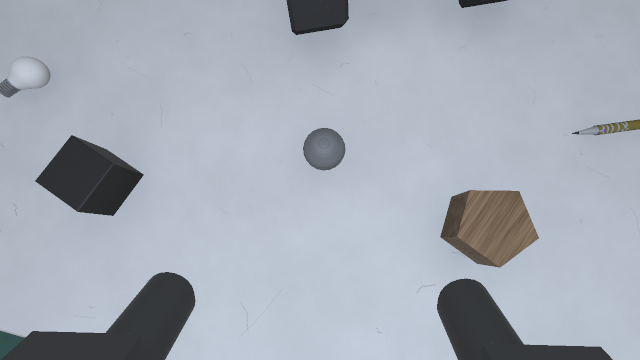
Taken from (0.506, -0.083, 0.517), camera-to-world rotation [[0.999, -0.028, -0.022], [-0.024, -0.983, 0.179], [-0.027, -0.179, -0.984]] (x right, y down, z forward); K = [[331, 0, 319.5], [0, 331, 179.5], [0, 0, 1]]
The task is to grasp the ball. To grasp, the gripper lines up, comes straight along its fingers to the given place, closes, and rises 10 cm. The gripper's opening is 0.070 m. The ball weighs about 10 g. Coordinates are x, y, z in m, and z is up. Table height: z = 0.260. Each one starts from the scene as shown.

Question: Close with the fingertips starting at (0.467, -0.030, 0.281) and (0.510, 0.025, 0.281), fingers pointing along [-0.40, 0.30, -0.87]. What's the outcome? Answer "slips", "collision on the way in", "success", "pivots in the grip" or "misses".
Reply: slips

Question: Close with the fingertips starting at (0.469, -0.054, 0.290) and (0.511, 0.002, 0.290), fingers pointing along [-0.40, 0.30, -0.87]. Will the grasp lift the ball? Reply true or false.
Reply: false
